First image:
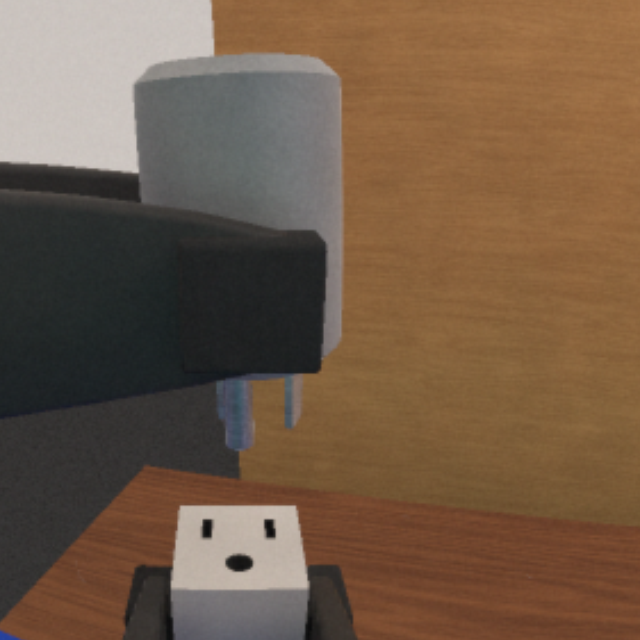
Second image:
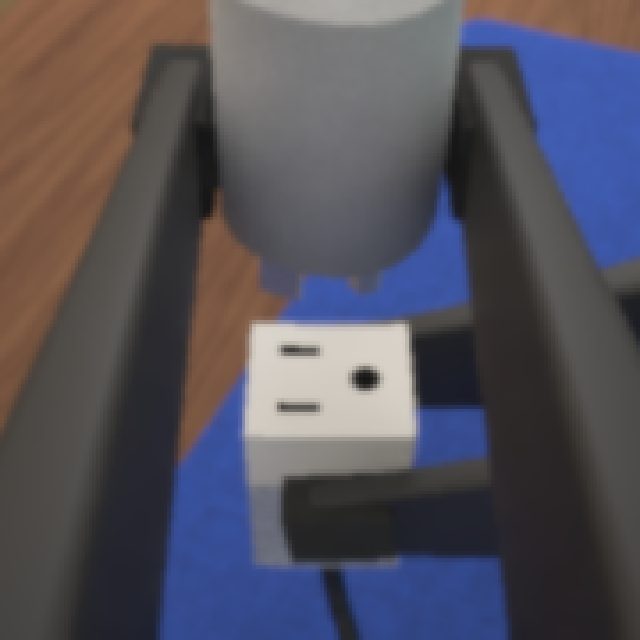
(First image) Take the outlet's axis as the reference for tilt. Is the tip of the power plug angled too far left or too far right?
Too far right

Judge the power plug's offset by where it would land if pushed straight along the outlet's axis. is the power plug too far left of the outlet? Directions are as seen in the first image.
no

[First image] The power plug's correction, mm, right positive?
-2 mm

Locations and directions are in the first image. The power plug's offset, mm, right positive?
2 mm

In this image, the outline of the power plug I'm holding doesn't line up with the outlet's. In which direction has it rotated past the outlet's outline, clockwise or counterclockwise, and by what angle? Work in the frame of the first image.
Clockwise, 21°.

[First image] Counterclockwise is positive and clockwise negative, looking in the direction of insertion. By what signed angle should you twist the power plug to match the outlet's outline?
+21°

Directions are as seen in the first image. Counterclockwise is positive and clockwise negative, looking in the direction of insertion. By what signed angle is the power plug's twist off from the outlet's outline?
-21°
